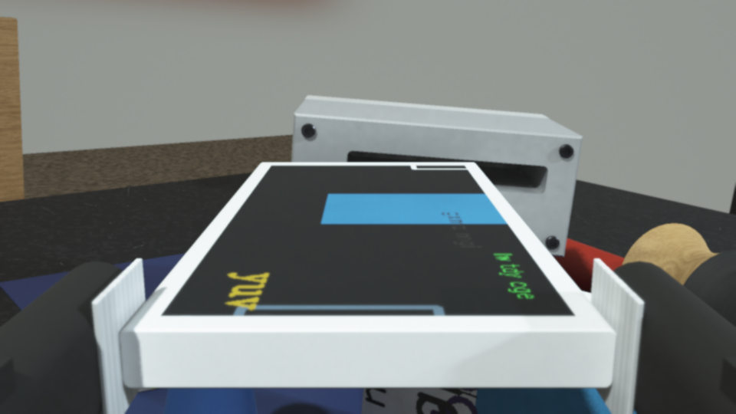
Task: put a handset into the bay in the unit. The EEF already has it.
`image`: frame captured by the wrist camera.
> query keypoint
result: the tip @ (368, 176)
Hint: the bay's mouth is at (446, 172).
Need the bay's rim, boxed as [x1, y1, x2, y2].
[345, 150, 548, 194]
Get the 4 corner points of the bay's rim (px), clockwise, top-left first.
(347, 150), (548, 166), (544, 194), (345, 178)
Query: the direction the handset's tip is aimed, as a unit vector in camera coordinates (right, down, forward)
[0.00, -0.23, 0.97]
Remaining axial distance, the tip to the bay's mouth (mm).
Hard to tell from nearly end-on: roughly 3 to 30 mm. A side view would help.
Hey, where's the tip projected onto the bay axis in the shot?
(453, 186)
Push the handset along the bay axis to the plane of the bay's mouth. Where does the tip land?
(367, 163)
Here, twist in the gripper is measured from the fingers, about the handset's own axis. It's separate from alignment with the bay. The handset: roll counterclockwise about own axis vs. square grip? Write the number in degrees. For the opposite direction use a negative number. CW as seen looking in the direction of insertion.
0
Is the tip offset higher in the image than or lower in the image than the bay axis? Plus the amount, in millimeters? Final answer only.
3 mm higher
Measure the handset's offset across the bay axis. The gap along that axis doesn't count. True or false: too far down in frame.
False
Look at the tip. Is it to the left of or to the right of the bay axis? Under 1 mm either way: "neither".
Left
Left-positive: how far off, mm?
28 mm
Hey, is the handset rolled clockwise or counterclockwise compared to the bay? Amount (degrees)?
5° counterclockwise
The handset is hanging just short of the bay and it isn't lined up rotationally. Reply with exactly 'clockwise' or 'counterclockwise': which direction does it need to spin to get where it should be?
clockwise
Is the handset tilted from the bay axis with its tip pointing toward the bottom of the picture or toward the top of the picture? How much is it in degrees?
1° down
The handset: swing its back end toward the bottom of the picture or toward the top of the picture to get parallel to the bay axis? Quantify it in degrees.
1° down
